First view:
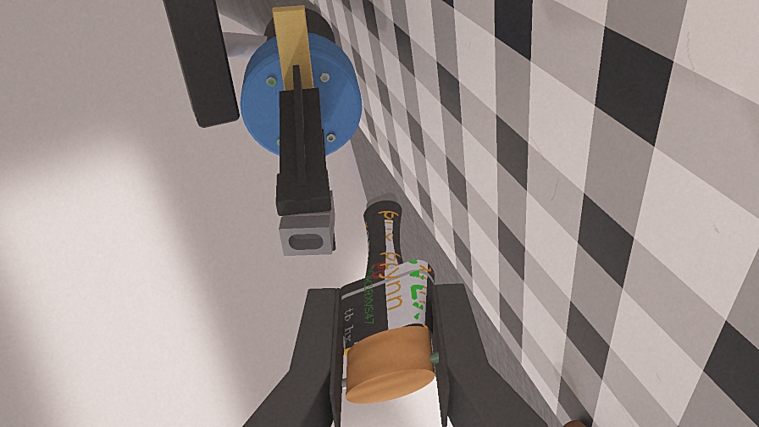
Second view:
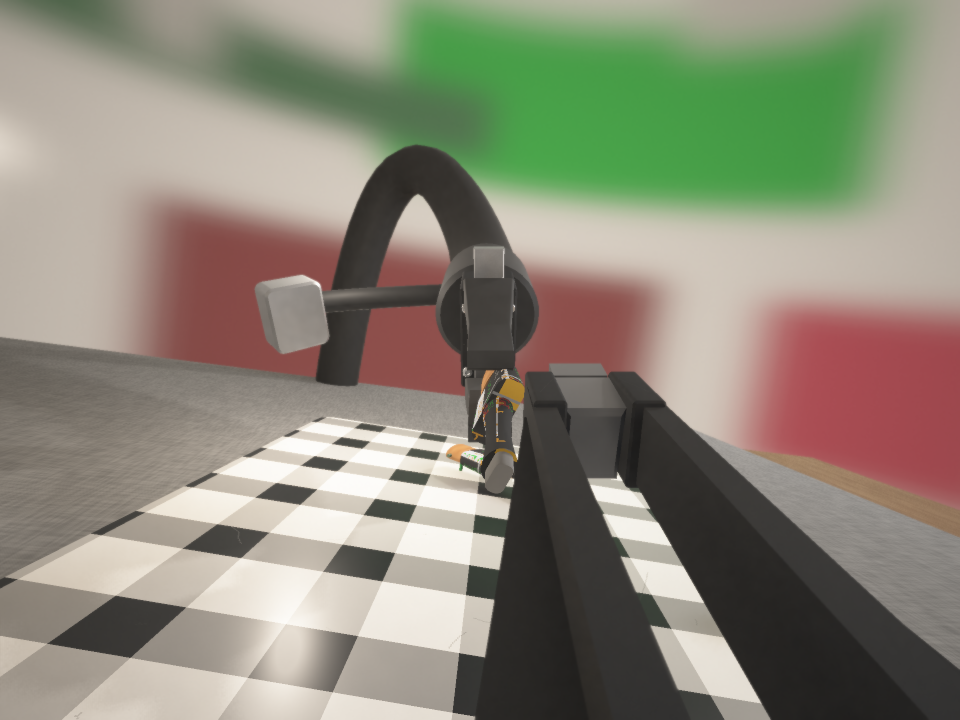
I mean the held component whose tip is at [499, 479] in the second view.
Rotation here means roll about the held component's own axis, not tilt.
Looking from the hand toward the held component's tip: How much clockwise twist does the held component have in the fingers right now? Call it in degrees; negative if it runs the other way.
-25

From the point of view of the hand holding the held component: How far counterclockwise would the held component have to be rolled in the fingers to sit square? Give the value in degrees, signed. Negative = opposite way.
-25

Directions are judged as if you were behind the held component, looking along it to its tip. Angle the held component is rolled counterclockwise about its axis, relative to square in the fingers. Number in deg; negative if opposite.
25

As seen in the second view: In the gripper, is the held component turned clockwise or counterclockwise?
Clockwise
